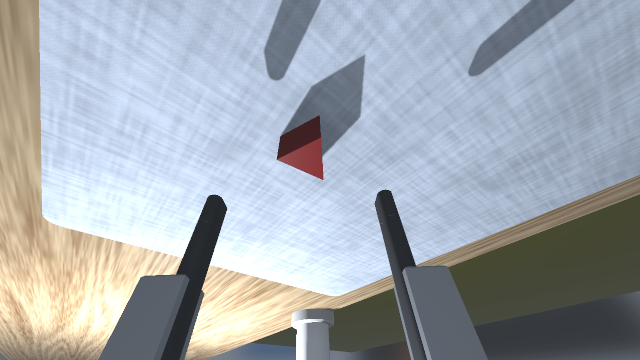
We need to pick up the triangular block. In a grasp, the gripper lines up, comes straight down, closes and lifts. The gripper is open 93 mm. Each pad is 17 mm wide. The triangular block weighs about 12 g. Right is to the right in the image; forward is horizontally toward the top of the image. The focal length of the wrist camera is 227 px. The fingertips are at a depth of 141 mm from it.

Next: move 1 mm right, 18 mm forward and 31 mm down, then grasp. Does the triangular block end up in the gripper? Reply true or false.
true

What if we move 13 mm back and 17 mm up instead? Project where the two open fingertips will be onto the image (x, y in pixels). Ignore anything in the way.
(224, 237) and (377, 232)

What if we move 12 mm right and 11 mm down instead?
(248, 188) and (390, 184)
